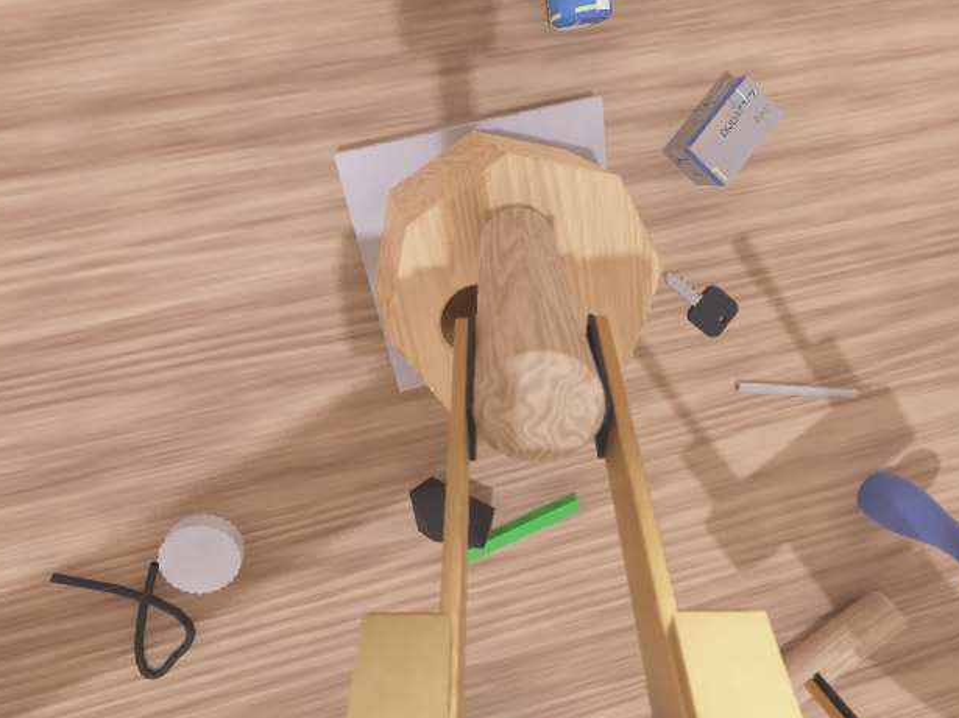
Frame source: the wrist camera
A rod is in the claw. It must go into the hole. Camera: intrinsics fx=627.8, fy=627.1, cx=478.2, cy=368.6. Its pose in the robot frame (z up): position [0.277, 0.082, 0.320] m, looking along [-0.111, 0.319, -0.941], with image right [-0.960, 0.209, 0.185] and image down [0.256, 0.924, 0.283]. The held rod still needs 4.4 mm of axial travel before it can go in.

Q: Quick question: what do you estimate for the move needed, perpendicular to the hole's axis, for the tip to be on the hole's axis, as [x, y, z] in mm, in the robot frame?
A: [18.5, 29.5, -6.0]

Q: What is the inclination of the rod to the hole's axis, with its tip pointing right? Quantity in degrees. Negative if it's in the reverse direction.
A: 14

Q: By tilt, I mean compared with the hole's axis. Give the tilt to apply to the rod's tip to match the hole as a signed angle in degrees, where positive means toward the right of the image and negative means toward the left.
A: -14°

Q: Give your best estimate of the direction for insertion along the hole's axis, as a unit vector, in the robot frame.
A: [0.00, -0.20, -0.98]

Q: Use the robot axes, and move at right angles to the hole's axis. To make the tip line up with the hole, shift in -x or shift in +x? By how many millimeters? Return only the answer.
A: 19 mm +x

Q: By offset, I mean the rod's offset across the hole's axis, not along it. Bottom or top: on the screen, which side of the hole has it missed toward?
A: top

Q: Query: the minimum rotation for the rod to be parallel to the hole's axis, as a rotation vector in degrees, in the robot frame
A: [-2, -13, 3]

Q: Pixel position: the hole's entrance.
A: (479, 322)

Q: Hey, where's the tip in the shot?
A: (516, 243)

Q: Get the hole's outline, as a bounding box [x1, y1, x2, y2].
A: [441, 285, 517, 357]

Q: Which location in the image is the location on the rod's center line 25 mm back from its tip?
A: (519, 265)

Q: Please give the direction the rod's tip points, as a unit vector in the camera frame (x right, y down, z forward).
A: [0.01, -0.48, 0.88]

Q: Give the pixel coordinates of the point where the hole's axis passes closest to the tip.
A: (482, 326)

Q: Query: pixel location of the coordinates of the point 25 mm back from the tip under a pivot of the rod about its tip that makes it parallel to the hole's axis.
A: (536, 264)

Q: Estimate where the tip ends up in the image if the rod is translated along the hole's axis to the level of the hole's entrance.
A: (513, 240)

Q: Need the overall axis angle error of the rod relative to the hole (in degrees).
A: 14
